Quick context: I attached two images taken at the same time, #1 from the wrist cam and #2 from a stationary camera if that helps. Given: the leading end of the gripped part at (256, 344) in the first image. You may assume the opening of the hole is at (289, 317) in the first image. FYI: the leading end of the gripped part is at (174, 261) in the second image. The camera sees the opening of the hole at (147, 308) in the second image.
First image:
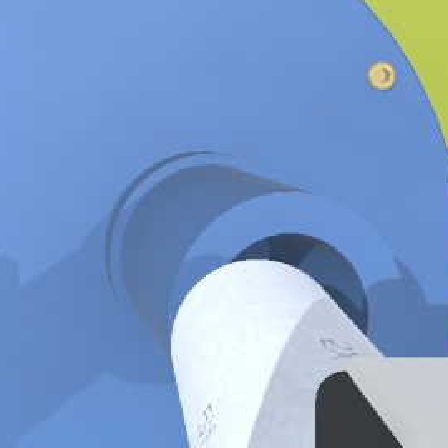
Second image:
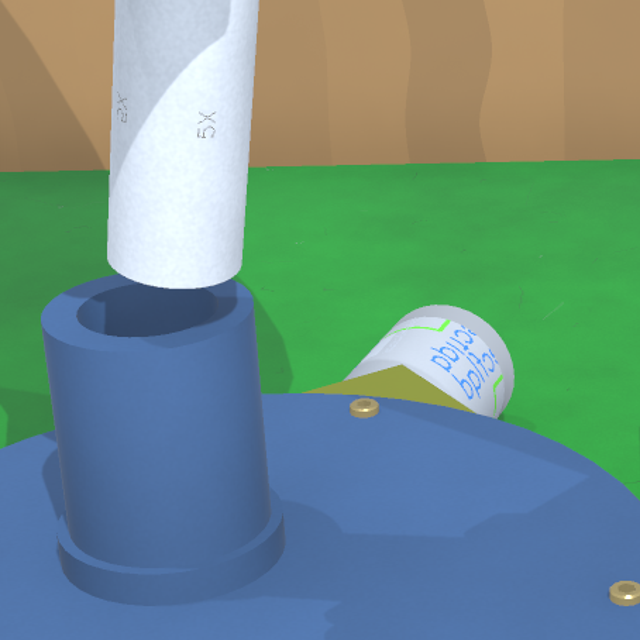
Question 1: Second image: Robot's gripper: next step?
Swing the gripped part's tail end 8° to the left and 5° away from the viewer, pivoting on its tip. Move the gripped part 5.0 mm to the left and 6.8 mm away from the viewer. Then slide it straight in.
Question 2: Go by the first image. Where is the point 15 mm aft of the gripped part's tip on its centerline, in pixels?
(286, 402)
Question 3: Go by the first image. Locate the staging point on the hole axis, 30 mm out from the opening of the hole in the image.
(408, 409)
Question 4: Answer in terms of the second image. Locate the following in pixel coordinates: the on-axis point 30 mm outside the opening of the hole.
(128, 132)
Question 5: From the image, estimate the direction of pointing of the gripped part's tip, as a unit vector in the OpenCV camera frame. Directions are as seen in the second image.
[-0.13, 0.86, 0.49]
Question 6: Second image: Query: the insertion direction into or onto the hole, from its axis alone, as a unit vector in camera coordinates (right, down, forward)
[0.01, 0.90, 0.44]
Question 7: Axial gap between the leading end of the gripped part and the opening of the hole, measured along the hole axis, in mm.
10.5 mm
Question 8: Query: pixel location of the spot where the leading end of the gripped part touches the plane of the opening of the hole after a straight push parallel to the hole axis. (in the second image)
(180, 322)
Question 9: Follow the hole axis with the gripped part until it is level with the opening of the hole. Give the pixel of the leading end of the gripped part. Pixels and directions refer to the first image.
(230, 318)
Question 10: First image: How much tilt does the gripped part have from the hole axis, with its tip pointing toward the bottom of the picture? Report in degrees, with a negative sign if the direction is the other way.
-3
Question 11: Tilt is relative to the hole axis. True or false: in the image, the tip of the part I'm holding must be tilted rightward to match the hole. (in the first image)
False
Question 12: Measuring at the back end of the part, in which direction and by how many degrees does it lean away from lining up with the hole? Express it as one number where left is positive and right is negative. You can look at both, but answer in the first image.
+8°
